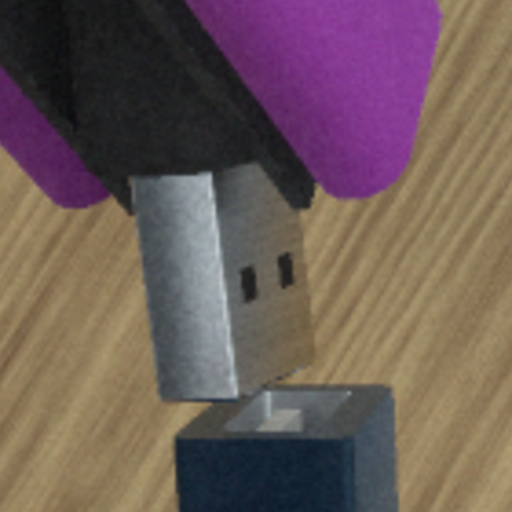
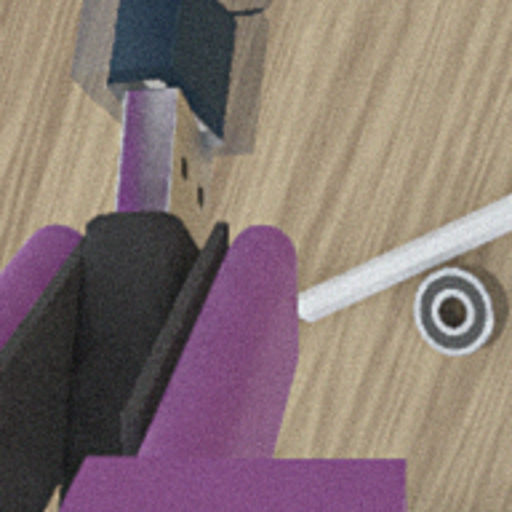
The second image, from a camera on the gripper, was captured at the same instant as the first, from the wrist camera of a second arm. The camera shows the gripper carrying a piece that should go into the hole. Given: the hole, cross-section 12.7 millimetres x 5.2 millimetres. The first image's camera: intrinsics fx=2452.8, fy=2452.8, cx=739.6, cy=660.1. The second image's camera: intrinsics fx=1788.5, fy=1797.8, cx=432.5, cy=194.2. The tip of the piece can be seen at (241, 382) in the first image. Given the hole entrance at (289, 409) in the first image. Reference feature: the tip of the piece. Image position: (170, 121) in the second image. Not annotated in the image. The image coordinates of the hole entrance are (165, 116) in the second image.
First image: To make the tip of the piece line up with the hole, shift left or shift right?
Right
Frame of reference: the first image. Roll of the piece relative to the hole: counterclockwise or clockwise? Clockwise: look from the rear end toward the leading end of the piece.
Clockwise
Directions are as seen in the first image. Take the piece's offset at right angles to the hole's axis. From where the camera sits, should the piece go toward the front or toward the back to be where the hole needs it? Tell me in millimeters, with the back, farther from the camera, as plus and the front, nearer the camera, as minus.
+2.2 mm
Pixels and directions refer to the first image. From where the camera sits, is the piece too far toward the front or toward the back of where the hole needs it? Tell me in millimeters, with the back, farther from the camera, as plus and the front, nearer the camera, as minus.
-2.2 mm
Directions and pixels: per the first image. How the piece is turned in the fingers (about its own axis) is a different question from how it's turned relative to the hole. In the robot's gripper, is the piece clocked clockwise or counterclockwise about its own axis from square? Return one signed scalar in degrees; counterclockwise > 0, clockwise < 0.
6
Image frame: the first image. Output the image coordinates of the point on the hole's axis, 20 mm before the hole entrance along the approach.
(270, 40)
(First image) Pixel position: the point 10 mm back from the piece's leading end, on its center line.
(218, 197)
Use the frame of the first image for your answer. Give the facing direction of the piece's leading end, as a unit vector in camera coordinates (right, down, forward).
[0.06, 0.96, 0.28]
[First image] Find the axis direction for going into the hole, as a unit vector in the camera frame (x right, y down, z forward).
[0.00, 0.96, 0.27]
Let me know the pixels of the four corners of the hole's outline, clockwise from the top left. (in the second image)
(102, 85), (159, 79), (225, 145), (171, 149)
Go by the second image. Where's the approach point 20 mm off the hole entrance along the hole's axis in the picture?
(134, 339)
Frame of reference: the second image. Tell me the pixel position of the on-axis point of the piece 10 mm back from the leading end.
(161, 232)
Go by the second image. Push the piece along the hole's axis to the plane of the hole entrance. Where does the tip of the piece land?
(173, 100)
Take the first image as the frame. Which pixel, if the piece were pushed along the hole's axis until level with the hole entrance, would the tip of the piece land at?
(243, 418)
